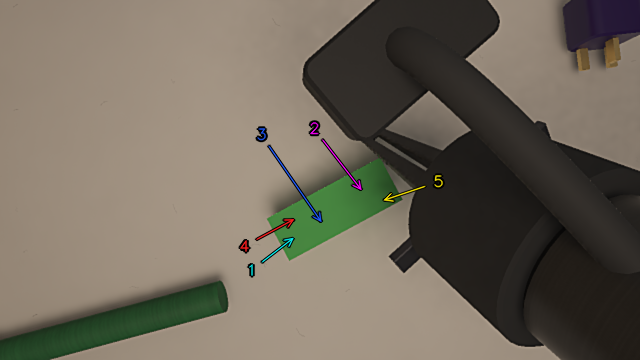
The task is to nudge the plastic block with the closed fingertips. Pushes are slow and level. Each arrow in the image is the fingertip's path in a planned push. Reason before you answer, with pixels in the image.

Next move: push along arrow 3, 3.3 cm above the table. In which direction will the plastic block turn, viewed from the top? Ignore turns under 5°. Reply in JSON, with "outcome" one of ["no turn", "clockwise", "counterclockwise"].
Center of mass: (333, 207)
Path: (269, 146) to (320, 220)
Looking along the push, its line passes 1.3 cm right of the center of mass.
Pushing on the right turns it counterclockwise.
Answer: {"outcome": "counterclockwise"}
